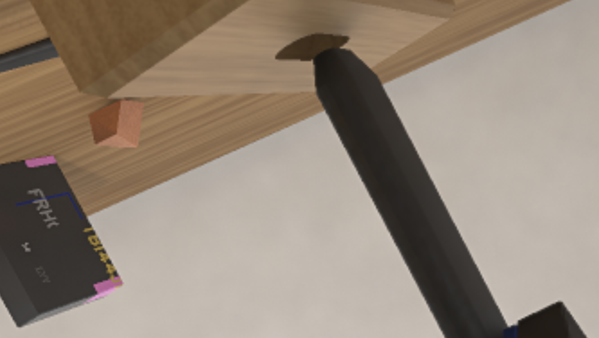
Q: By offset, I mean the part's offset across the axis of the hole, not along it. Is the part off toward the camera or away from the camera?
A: away from the camera
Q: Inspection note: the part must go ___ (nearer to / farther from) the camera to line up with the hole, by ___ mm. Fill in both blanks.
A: Nearer to, 1 mm
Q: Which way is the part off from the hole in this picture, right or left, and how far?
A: Right, 2 mm
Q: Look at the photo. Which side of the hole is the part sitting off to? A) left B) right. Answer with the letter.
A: B
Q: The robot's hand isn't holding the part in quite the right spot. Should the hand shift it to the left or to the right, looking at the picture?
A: It should shift it to the left.
